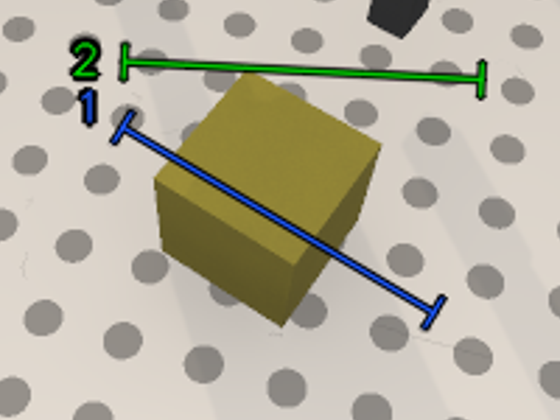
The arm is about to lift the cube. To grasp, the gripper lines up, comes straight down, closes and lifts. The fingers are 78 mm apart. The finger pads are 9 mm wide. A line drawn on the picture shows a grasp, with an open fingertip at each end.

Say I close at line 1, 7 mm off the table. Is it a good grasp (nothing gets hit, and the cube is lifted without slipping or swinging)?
Yes
